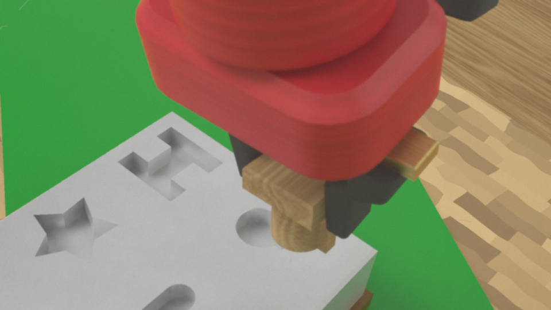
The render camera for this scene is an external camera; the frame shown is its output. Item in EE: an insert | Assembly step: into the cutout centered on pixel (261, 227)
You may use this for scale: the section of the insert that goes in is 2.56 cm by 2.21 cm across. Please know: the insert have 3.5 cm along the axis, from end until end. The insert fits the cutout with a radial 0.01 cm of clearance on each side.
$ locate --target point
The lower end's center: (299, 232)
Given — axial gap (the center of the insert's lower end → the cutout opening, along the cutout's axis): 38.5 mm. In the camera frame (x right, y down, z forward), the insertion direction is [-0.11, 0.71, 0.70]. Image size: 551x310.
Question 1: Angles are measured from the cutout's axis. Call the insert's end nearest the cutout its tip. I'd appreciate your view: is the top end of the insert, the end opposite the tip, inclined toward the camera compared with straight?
No
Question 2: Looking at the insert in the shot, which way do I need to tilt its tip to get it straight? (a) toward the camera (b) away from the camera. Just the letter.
b
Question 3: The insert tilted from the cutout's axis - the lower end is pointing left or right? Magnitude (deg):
right, 5 degrees
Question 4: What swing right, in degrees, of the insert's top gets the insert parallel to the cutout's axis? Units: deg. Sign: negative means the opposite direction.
5
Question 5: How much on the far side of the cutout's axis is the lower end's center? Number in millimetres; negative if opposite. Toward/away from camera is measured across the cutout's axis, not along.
-31
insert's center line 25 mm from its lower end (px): (303, 185)
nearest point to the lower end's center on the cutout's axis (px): (269, 167)
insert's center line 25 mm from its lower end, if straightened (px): (308, 187)
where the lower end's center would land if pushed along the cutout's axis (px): (287, 290)
